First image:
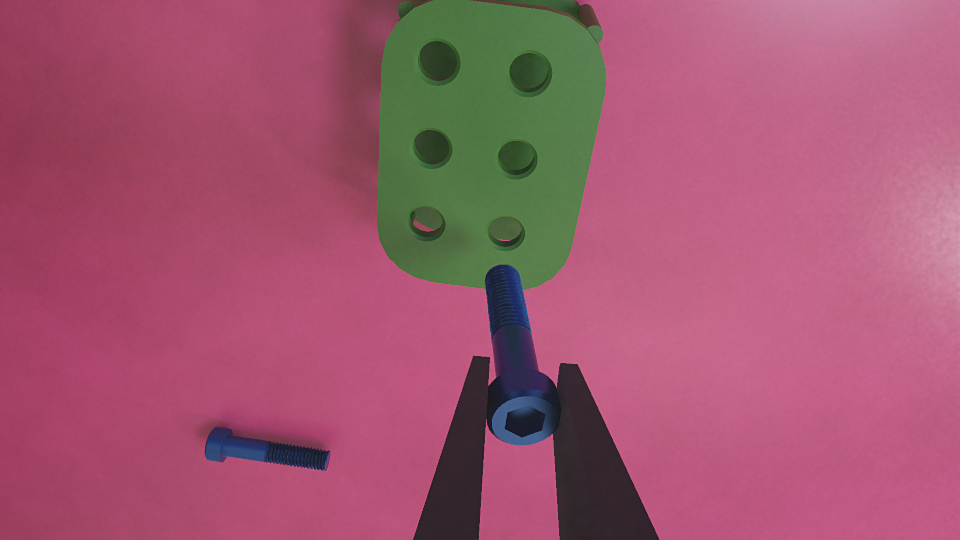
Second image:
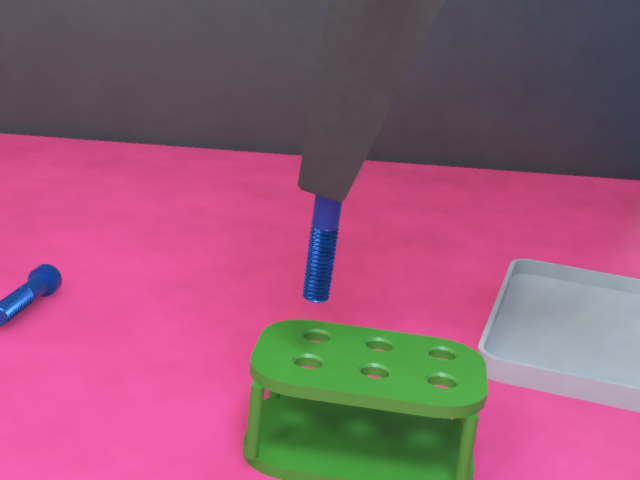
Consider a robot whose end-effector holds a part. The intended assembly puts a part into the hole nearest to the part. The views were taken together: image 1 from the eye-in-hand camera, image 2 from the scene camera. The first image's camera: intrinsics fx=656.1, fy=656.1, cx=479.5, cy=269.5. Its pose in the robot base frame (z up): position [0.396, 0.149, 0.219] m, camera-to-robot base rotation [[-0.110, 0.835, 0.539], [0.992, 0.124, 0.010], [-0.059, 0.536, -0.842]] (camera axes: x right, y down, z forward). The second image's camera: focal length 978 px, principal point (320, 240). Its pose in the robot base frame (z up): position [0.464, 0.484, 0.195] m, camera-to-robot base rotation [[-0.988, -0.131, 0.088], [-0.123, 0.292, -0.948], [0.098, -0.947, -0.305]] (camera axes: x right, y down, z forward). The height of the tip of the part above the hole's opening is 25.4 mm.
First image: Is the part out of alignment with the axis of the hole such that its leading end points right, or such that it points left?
left
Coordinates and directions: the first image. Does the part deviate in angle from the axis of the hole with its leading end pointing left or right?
left
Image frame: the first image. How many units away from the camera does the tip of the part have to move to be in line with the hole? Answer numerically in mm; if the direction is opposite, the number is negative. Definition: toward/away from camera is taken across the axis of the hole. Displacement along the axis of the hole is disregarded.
0.1
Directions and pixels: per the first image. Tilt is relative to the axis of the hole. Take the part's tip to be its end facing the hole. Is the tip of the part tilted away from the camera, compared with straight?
Yes
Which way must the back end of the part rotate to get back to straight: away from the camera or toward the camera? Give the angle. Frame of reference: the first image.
Away from the camera, 2°
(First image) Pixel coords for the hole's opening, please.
(504, 233)
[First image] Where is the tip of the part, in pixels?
(502, 278)
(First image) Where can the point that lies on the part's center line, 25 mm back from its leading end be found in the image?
(511, 333)
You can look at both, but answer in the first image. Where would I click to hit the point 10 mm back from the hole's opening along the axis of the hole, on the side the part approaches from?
(503, 250)
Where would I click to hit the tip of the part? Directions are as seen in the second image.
(315, 296)
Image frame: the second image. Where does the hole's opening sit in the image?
(308, 360)
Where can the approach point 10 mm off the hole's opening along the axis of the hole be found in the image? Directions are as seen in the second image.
(311, 335)
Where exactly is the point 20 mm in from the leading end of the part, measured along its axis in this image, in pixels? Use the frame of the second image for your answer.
(322, 246)
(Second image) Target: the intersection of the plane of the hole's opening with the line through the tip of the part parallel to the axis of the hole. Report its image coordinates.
(308, 361)
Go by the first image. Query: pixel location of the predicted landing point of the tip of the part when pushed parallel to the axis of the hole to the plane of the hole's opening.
(505, 233)
